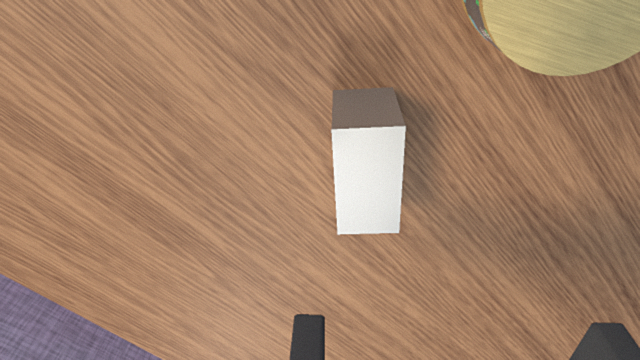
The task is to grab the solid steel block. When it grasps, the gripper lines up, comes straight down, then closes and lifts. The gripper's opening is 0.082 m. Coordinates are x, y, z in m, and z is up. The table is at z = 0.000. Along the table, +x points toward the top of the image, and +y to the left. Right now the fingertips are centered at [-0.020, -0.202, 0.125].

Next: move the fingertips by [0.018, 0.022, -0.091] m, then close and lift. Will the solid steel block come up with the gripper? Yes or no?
Yes

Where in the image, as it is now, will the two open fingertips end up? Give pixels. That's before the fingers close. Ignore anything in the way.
[286, 152] and [450, 154]

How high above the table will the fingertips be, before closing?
0.034 m

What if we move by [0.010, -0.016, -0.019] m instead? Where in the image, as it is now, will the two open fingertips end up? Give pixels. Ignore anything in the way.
[372, 274] and [606, 280]

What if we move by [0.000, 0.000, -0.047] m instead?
[328, 240] and [520, 244]

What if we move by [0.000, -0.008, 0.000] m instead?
[349, 338] and [602, 346]

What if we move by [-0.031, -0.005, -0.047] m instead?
[338, 289] and [512, 293]

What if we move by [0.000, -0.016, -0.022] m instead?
[368, 287] and [590, 293]

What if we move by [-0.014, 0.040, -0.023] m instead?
[228, 304] and [432, 310]

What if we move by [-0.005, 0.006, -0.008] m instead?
[309, 324] and [541, 331]
